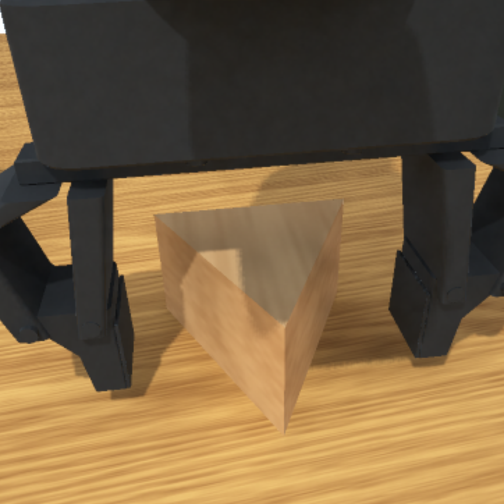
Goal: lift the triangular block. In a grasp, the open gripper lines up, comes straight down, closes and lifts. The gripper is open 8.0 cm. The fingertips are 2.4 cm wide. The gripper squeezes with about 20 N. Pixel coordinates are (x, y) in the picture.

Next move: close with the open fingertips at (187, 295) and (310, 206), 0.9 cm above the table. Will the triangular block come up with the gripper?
No.
